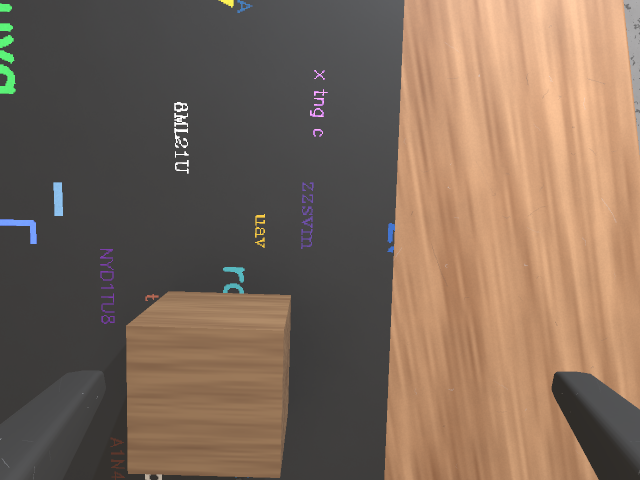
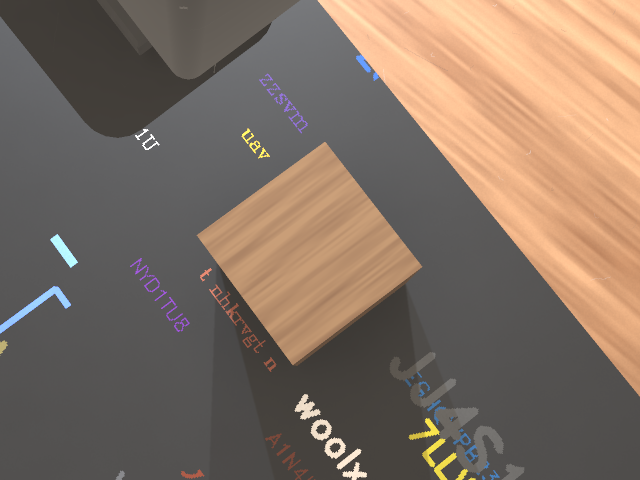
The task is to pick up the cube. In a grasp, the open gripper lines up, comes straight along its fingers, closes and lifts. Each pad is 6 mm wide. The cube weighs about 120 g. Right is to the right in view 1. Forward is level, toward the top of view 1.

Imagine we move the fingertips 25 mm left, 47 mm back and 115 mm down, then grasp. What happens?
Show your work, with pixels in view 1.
Open fingertips: (158, 383) and (368, 383)
Their height above the table: 38 mm
Way in: a finger hits the cube at (141, 423).
Answer: A finger hits the cube on the way in.

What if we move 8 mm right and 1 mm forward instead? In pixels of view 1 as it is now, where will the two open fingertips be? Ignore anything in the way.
(144, 373) and (592, 374)

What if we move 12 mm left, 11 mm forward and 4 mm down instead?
(49, 317) and (486, 318)
